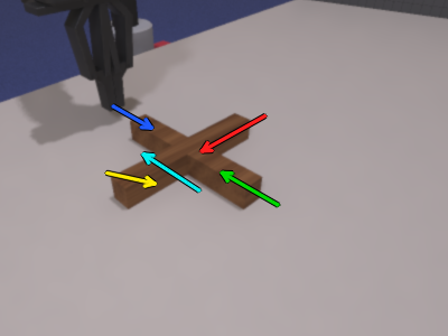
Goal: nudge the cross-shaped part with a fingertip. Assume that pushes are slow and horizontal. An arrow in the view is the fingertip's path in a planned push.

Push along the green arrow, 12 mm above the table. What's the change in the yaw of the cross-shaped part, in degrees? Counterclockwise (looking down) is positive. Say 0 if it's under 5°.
0

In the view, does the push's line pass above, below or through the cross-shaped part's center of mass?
Through it

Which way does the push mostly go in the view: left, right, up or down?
left

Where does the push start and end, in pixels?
From [277, 204] to [222, 172]
